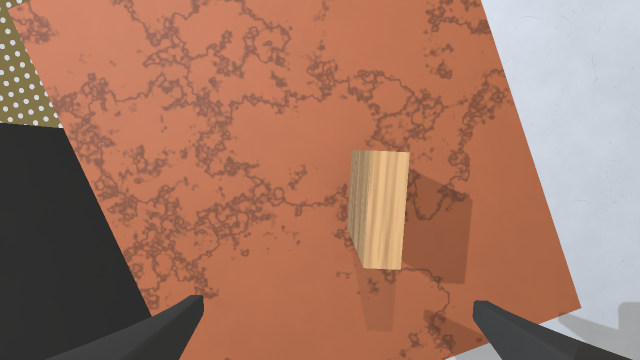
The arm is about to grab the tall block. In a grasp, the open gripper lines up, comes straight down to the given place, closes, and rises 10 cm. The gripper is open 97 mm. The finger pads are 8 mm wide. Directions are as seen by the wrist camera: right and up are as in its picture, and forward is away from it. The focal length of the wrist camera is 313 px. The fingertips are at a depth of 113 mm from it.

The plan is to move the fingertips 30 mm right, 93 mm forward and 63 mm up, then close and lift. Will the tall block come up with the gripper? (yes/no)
yes
